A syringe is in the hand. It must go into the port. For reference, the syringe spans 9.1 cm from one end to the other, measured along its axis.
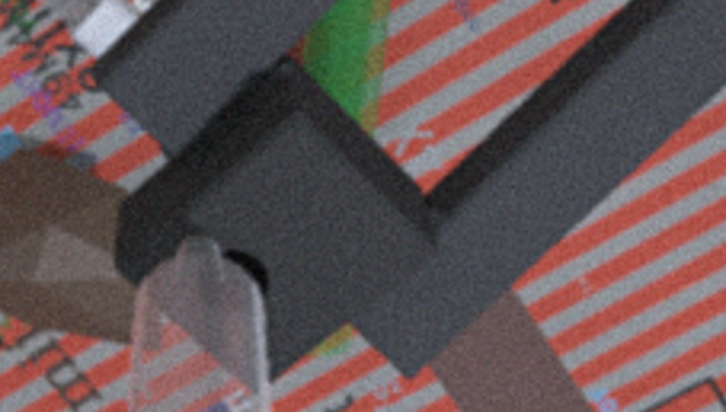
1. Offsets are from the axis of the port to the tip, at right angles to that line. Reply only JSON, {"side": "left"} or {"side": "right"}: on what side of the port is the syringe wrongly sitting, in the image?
{"side": "left"}
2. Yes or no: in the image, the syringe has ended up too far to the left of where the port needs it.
Yes
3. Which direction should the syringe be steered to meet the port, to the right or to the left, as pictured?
It should be steered to the right.
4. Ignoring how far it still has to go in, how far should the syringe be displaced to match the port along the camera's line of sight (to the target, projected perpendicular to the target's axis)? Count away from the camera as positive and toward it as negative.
+4.7 mm
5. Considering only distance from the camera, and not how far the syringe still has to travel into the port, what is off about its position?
It is too close to the camera
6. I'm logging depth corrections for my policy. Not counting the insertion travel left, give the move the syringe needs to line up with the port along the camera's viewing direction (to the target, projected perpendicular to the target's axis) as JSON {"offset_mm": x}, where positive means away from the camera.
{"offset_mm": 4.7}
